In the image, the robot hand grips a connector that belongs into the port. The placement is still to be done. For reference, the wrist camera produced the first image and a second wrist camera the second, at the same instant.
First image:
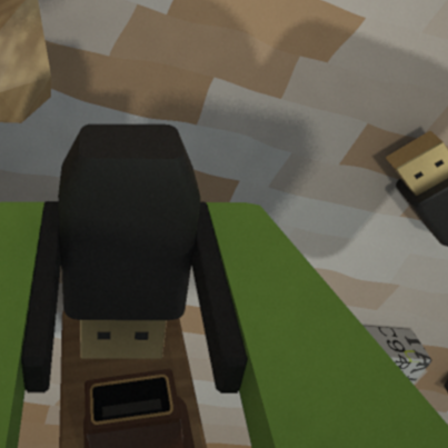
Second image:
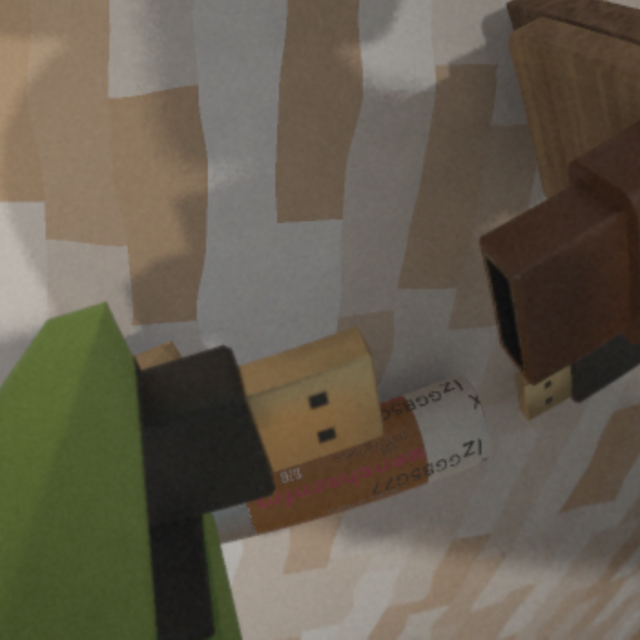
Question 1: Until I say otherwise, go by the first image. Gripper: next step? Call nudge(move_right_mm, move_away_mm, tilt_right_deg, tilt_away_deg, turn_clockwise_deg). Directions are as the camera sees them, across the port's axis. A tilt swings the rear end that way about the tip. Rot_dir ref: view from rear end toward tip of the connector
nudge(0.0, -0.2, -8, 1, -3)
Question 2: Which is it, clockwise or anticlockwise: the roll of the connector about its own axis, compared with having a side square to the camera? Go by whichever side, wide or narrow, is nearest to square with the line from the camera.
Anticlockwise
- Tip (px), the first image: (121, 343)
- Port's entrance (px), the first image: (130, 398)
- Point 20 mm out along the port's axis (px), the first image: (117, 324)
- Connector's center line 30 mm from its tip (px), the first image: (127, 194)
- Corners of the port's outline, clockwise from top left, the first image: (92, 386), (165, 376), (171, 411), (93, 422)
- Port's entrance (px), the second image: (506, 315)
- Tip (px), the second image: (372, 382)
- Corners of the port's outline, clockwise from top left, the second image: (484, 253), (510, 280), (524, 373), (503, 344)
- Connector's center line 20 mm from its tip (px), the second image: (176, 444)
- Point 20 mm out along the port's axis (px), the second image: (325, 405)
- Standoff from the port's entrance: 15.0 mm
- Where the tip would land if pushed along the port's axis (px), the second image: (505, 314)
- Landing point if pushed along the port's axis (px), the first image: (130, 397)
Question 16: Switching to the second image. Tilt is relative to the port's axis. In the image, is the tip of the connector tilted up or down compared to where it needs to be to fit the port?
down
